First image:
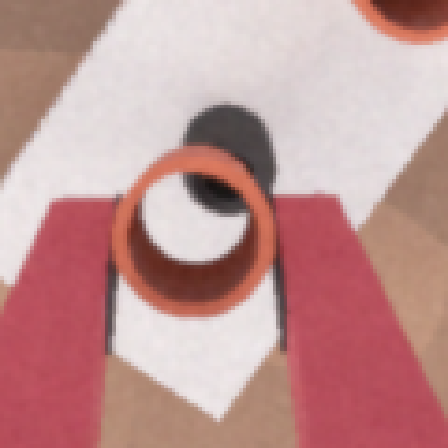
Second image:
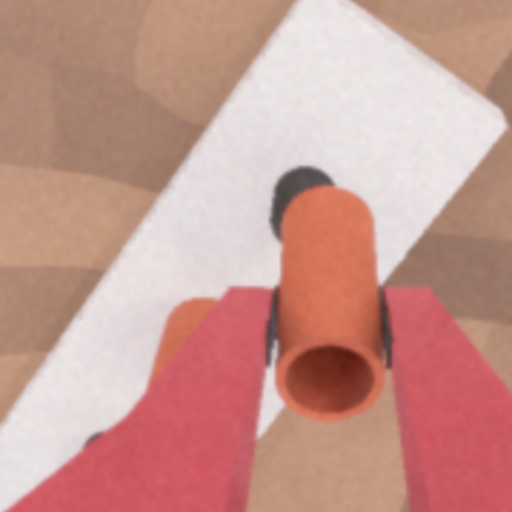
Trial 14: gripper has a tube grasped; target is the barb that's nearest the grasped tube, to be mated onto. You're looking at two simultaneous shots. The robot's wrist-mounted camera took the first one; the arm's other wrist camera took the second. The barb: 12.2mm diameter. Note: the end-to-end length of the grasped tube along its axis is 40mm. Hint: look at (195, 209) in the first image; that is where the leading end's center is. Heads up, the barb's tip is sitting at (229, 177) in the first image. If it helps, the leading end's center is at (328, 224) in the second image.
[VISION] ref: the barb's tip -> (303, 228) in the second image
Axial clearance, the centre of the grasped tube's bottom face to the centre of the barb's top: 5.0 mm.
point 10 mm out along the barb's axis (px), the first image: (232, 198)
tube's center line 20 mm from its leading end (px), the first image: (194, 222)
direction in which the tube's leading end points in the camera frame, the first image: [0.04, 0.01, 1.00]
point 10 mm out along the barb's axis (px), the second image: (302, 250)
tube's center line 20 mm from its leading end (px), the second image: (329, 295)
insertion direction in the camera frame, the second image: [-0.02, -0.40, 0.92]
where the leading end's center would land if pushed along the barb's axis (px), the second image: (328, 214)
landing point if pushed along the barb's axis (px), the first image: (195, 198)
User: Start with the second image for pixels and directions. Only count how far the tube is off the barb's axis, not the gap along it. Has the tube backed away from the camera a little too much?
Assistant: No
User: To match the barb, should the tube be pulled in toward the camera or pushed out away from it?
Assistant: Pushed out
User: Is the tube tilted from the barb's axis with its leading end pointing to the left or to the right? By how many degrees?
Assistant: 1° left
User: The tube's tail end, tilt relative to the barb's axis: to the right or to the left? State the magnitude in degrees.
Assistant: 1° right
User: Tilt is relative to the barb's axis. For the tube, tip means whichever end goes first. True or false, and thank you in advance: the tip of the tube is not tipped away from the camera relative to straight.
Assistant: True
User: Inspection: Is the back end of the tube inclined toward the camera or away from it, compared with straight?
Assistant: The back end is inclined 12° away from the camera.
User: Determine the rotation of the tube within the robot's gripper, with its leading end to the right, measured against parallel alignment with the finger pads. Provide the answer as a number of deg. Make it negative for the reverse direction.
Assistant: 0
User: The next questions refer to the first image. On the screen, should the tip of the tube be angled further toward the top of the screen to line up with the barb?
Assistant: Yes
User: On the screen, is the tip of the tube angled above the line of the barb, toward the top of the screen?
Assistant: No
